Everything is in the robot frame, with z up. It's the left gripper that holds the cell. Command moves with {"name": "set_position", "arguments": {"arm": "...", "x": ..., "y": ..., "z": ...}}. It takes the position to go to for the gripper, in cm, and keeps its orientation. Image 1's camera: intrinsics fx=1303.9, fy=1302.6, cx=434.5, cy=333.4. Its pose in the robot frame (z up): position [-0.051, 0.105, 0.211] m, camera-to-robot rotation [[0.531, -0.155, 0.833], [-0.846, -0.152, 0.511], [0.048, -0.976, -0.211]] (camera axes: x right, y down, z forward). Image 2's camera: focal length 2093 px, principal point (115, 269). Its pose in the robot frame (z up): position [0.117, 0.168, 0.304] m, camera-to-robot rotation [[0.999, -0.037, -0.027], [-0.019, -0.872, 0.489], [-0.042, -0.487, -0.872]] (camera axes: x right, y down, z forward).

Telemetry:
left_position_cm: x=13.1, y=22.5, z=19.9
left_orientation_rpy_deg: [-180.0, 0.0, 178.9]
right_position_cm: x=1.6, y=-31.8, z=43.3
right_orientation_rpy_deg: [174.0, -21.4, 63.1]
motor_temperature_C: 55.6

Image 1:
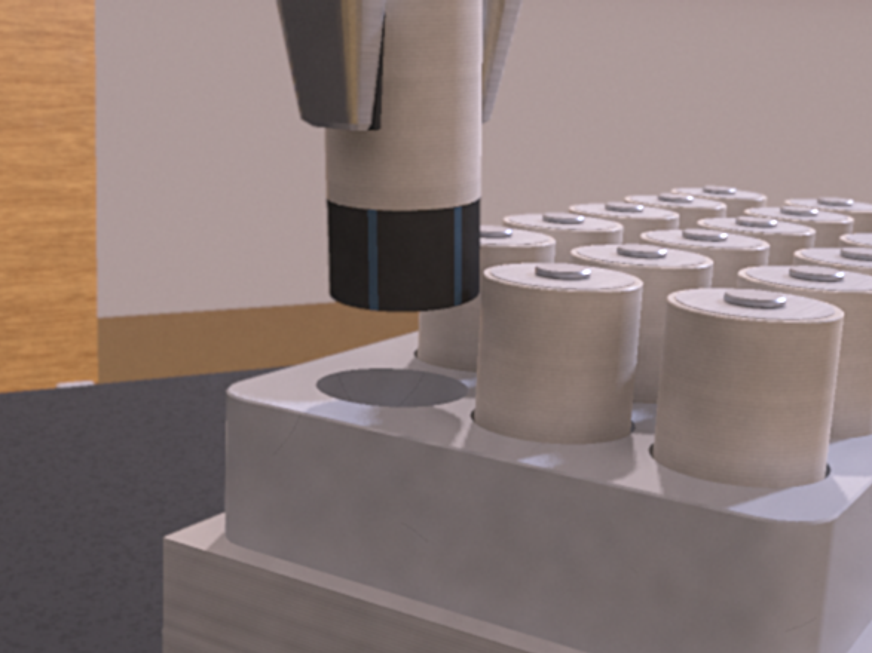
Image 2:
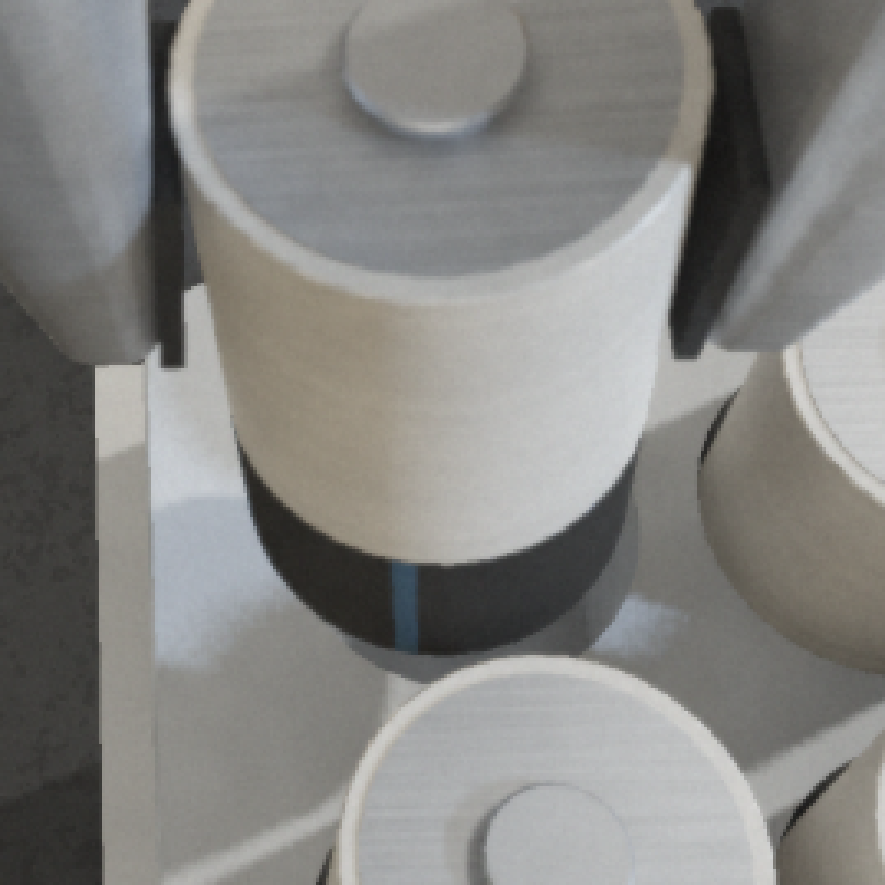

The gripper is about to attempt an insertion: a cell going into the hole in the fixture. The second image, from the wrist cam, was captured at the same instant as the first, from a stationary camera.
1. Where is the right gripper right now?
x=1.6, y=-31.8, z=43.3
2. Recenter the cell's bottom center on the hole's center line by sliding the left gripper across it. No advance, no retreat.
{"name": "set_position", "arguments": {"arm": "left", "x": 13.5, "y": 22.9, "z": 19.9}}
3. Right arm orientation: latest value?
[174.0, -21.4, 63.1]
